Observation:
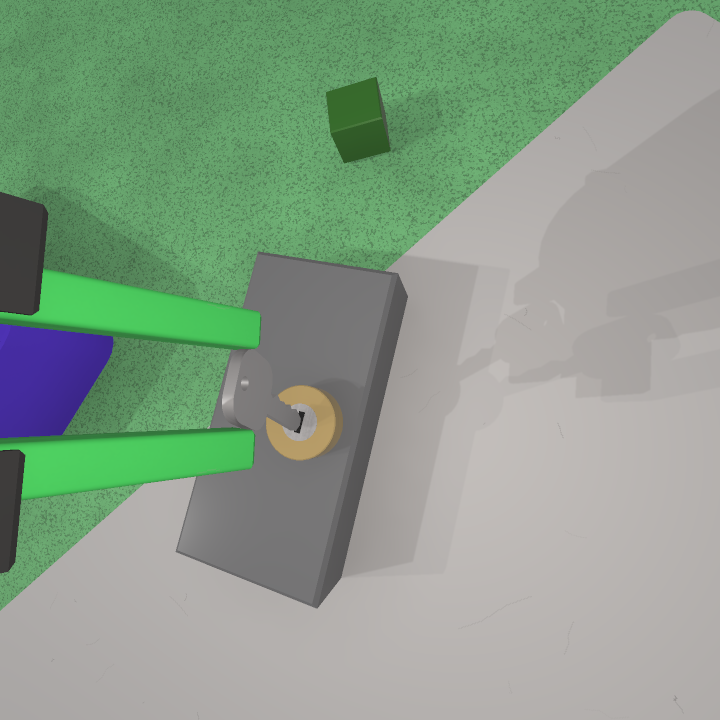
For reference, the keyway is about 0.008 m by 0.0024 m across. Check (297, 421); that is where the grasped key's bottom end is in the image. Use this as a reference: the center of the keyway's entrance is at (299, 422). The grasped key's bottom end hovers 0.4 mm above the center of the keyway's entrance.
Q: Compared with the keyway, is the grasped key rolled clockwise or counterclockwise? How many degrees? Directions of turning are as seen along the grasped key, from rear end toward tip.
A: 11.2° counterclockwise

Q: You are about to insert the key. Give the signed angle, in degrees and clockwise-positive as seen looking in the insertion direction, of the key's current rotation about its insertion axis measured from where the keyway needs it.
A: -11.2°

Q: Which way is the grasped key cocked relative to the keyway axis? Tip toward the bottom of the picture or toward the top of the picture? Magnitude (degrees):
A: 12.6° down

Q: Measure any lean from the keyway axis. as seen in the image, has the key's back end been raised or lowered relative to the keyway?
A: it's been raised.

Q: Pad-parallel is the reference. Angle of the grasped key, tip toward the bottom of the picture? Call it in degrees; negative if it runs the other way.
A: 16.3

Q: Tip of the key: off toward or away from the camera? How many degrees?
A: Away, 2.0°

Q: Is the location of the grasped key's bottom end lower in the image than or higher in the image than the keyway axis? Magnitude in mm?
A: 0.1 mm higher

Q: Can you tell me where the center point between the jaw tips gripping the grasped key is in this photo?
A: (247, 388)

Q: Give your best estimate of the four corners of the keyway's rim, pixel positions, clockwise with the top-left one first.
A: (299, 410), (305, 412), (299, 433), (293, 432)

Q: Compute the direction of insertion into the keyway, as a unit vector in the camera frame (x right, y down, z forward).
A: [0.24, 0.15, 0.96]

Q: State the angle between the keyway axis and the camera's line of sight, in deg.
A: 22.1

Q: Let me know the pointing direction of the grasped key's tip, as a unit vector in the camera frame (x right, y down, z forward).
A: [0.20, 0.36, 0.91]

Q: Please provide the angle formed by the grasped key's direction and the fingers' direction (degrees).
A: 32.8

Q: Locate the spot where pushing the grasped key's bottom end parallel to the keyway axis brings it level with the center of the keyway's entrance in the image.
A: (298, 421)
